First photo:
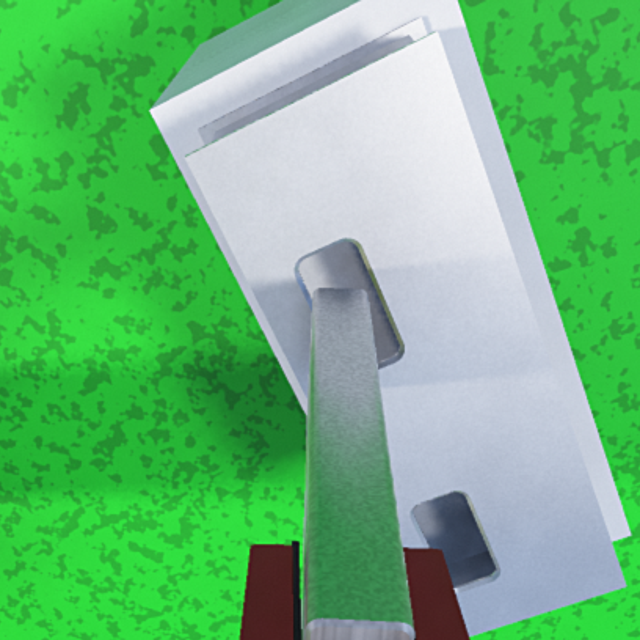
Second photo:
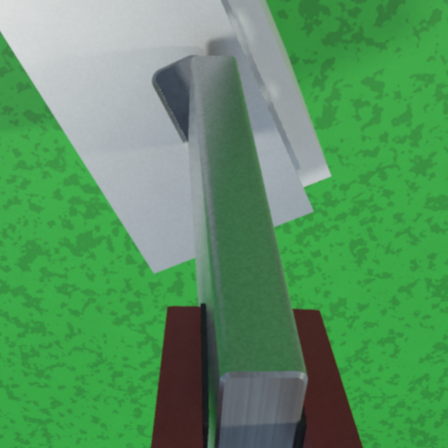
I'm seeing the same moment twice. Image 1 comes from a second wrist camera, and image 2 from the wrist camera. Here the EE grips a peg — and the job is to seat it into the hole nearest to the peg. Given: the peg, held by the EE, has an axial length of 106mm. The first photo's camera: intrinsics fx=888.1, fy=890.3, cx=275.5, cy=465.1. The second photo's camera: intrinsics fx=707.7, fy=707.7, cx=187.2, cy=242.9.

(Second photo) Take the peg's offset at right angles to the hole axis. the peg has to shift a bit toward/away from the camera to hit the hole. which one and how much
away, 5.2 mm
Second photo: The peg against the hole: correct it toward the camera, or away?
away
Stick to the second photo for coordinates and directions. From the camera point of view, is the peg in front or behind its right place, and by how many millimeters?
In front, 5.2 mm
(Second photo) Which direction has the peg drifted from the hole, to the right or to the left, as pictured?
It has drifted to the right.
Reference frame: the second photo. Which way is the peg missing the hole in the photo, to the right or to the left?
It's missing it to the right.
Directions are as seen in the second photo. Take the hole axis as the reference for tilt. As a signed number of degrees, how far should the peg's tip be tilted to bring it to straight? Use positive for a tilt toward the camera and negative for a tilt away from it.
-1.8°
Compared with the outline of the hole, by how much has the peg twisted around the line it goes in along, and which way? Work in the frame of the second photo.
Clockwise, 26.9°.
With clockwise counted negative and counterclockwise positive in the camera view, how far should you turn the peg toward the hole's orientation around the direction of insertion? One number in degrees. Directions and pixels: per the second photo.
+26.9°
